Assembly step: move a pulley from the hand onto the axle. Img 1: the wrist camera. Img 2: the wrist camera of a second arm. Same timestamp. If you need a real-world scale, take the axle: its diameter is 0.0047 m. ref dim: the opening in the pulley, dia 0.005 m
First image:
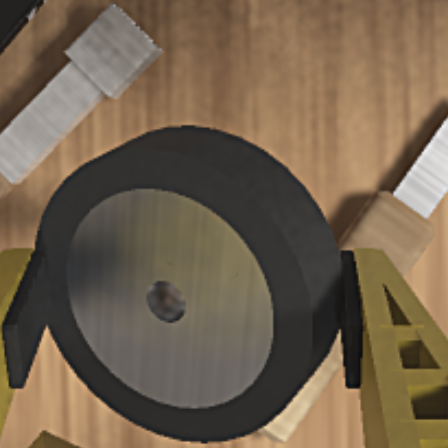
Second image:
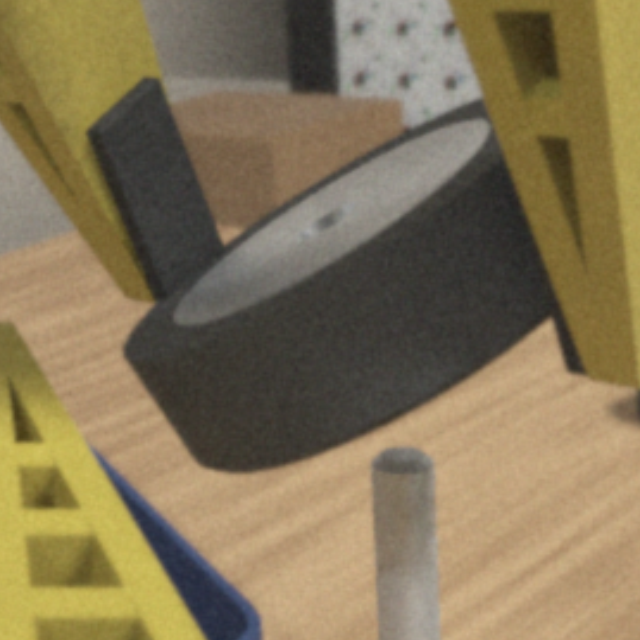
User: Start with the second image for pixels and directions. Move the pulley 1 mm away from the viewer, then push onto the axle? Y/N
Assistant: No. Tilt the pulley's tail end 29° to the right, pivoting on its leading end. Then make that move, and guide it straight on.

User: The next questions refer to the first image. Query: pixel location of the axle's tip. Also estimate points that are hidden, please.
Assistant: (206, 254)

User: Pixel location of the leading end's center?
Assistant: (208, 267)

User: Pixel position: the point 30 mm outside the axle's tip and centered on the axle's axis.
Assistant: (186, 282)

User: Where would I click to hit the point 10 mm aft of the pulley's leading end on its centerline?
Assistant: (167, 300)

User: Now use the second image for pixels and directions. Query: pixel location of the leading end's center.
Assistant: (402, 337)

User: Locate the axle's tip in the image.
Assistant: (402, 454)

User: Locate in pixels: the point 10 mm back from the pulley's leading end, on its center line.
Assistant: (328, 226)

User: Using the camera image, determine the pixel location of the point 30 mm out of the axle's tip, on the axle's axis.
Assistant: (386, 61)

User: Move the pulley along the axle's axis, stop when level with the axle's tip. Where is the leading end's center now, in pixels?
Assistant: (407, 459)

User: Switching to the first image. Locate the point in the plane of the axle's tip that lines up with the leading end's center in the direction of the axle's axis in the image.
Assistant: (213, 259)

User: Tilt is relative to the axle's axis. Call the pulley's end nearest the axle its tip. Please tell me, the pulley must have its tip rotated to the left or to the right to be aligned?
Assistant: To the left.
